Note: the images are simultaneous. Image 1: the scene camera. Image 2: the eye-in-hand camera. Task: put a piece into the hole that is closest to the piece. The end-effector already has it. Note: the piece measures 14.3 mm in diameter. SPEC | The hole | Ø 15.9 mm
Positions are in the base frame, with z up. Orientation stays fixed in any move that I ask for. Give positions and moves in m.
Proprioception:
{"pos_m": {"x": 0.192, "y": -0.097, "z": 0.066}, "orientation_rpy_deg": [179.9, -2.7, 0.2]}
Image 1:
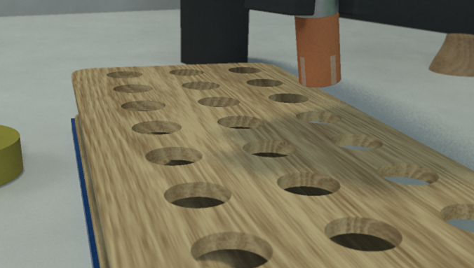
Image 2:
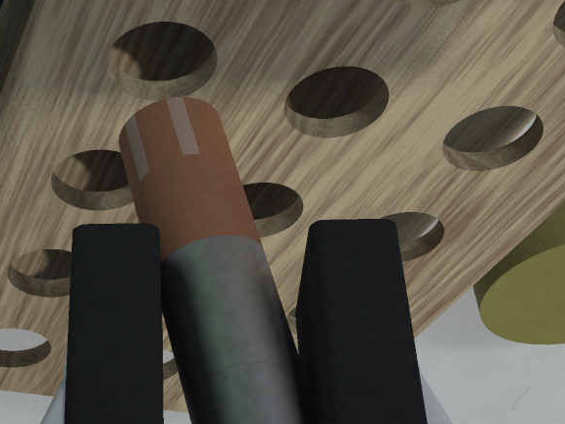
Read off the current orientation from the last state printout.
[179.9, -2.7, 0.2]
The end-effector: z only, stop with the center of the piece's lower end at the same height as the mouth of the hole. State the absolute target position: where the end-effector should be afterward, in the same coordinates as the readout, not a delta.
{"x": 0.192, "y": -0.097, "z": 0.053}
